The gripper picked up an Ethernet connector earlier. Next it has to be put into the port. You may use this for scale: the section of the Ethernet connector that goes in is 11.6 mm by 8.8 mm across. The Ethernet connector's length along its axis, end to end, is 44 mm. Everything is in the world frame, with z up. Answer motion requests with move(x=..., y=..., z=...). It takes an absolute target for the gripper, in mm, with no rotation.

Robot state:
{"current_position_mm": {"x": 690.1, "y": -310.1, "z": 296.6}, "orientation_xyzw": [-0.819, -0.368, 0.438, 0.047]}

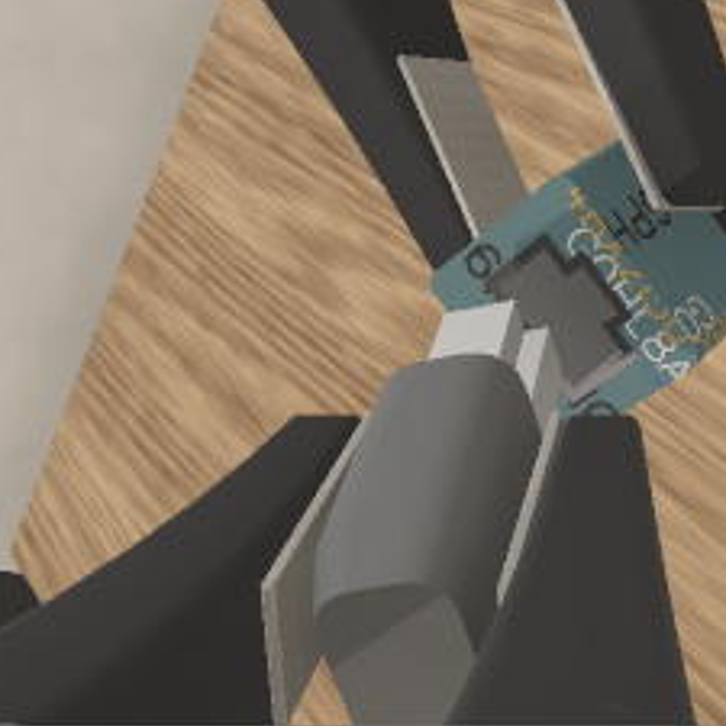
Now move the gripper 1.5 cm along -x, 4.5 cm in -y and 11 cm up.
move(x=675.1, y=-355.1, z=406.6)
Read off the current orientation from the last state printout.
[-0.819, -0.368, 0.438, 0.047]
